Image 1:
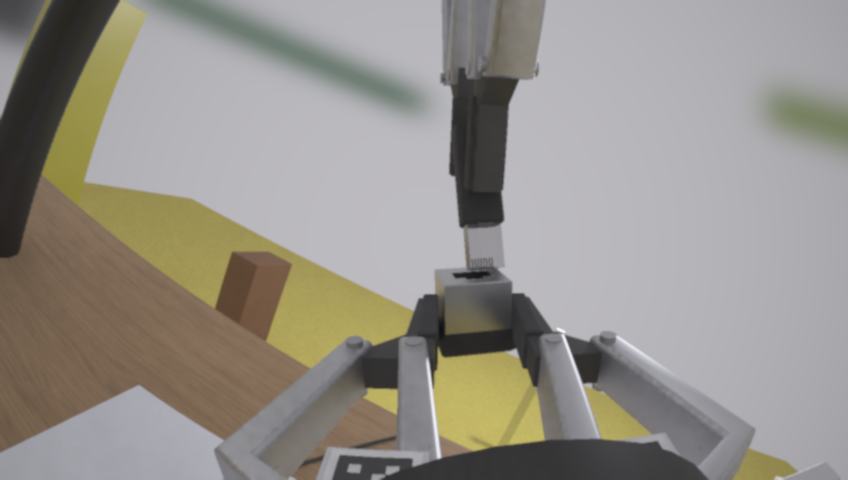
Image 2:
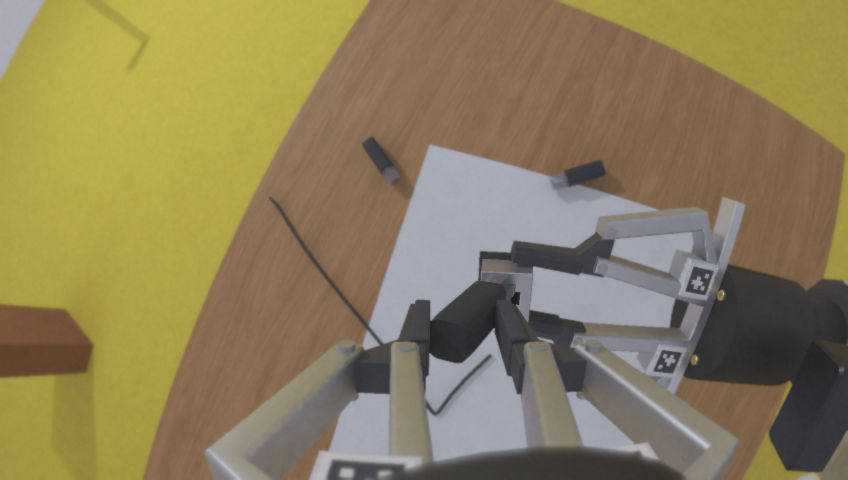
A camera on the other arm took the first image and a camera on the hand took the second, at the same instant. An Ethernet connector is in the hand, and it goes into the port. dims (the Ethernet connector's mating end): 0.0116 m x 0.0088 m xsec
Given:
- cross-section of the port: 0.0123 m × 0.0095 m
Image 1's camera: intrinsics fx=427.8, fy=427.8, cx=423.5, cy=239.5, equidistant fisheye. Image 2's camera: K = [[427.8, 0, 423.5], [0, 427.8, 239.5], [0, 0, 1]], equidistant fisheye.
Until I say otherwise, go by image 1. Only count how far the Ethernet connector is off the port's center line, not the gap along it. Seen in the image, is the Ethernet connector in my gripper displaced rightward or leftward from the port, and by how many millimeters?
Rightward, 5 mm

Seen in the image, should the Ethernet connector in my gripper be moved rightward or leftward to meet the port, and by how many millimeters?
Leftward, 5 mm

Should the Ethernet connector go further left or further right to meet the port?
left

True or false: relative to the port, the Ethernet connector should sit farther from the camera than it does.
False

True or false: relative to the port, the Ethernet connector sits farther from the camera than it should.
True

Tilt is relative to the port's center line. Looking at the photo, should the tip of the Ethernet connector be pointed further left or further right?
It should be pointed further left.

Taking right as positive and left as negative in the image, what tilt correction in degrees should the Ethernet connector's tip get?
-5°

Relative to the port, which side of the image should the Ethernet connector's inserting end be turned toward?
Left

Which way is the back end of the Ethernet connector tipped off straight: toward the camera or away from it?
The back end is tipped away from the camera.

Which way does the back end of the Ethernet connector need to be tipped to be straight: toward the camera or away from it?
The back end needs to be tipped toward the camera.
